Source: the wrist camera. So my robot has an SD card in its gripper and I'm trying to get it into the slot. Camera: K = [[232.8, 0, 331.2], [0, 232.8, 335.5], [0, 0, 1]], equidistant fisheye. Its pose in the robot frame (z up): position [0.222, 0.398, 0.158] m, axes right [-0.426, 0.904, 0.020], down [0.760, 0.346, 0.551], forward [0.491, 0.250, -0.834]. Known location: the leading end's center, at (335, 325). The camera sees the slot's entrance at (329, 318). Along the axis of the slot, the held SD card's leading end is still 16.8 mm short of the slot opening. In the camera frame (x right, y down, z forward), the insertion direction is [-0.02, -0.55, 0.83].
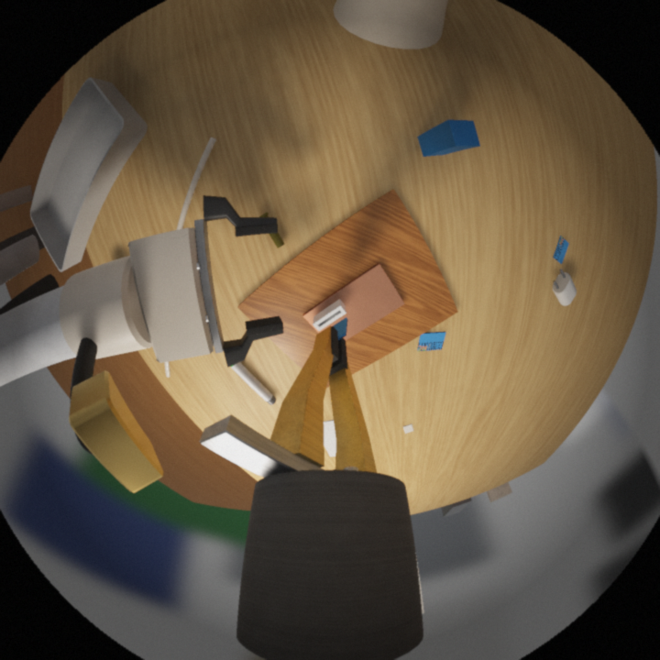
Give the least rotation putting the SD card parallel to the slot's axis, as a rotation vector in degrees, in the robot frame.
[-10, 5, 0]

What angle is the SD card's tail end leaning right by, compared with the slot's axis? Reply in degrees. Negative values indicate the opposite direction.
-6

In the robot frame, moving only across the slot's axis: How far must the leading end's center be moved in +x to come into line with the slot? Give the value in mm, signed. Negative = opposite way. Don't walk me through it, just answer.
+4.5

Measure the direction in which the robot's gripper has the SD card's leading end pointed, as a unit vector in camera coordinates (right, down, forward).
[0.09, -0.42, 0.90]

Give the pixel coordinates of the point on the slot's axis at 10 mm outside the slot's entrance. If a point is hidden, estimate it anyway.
(329, 324)

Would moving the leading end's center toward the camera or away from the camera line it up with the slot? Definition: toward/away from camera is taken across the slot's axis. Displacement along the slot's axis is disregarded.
Away

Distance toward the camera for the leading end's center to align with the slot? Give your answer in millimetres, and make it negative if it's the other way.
-2.7

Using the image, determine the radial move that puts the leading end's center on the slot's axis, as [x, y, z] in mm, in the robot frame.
[4.5, -2.8, 0.0]

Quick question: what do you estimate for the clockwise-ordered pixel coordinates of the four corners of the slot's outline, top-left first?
(317, 325), (339, 310), (341, 312), (319, 327)

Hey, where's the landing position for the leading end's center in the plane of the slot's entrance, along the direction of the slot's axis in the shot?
(334, 315)

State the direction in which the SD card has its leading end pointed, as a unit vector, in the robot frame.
[0.08, 0.17, -0.98]

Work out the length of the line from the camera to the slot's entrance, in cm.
20.6 cm

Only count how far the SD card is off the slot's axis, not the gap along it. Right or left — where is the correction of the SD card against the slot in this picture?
Left

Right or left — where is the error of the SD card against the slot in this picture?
Right

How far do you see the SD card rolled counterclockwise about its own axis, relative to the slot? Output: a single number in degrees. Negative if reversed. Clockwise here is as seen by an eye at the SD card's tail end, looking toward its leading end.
0

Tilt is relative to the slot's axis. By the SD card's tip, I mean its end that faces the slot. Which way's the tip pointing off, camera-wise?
Away from the camera.

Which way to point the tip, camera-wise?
Toward the camera.

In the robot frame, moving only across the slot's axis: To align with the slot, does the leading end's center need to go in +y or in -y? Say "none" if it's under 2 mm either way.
-y

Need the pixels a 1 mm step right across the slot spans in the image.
1.1

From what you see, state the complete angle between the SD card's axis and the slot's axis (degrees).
11°
